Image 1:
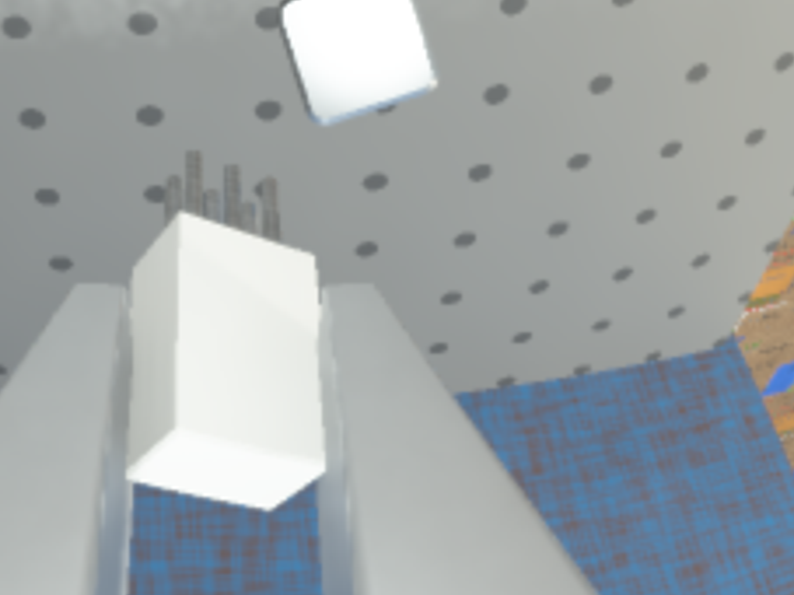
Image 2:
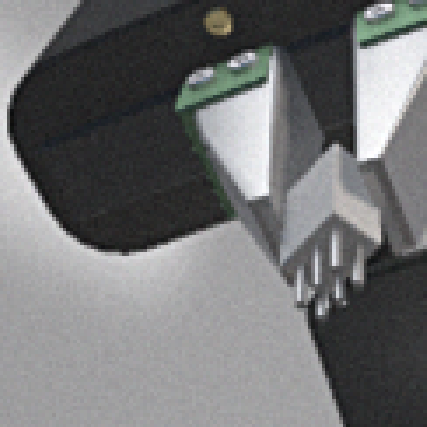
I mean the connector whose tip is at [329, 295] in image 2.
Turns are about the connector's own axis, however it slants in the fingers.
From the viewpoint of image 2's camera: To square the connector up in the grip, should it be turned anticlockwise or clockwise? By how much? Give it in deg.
29° clockwise
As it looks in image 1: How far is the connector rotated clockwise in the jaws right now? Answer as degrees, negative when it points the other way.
29
